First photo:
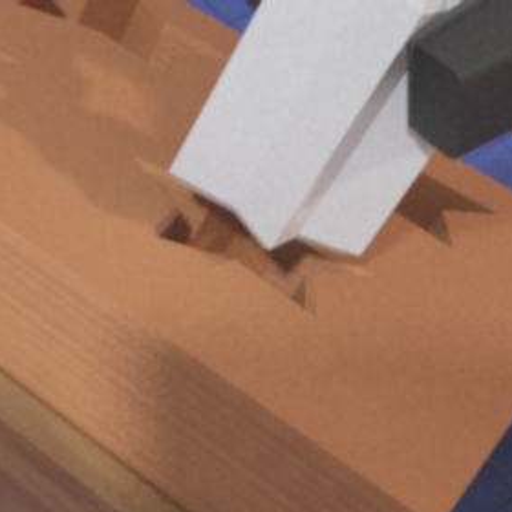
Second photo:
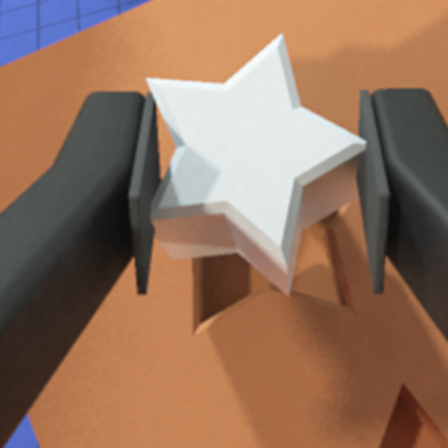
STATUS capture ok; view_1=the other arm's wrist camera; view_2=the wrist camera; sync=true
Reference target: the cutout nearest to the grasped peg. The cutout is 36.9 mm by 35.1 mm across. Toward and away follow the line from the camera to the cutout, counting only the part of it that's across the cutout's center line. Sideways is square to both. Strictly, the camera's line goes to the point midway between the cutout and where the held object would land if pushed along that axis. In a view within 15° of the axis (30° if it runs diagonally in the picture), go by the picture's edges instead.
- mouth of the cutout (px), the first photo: (247,230)
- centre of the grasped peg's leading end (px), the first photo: (259,206)
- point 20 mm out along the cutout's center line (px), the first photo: (318,107)
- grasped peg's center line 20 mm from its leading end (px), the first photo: (337,79)
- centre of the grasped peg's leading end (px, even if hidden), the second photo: (255,200)
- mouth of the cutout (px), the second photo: (259,214)
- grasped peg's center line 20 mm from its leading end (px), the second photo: (250,171)
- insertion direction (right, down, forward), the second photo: [0.03, 0.32, 0.95]
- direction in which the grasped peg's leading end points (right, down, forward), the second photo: [0.06, 0.30, 0.95]
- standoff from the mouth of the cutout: 4.6 mm
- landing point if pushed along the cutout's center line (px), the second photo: (255,206)
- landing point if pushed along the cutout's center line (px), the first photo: (243,232)

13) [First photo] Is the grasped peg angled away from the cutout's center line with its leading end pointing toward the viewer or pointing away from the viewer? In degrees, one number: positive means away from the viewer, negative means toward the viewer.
0.4

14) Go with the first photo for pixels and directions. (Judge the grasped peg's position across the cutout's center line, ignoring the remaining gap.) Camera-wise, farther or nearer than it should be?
Nearer

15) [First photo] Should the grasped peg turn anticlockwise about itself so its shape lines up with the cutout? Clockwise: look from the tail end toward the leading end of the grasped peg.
yes

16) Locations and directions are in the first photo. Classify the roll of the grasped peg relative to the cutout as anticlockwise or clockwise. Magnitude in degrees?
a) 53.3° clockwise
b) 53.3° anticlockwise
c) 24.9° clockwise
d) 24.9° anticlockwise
c

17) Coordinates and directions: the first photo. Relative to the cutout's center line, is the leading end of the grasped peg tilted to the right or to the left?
left

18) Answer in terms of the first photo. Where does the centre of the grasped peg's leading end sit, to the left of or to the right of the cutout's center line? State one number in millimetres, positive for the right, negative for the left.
-0.3

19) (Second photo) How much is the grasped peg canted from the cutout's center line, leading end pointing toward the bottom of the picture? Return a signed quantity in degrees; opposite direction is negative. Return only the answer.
-1.0
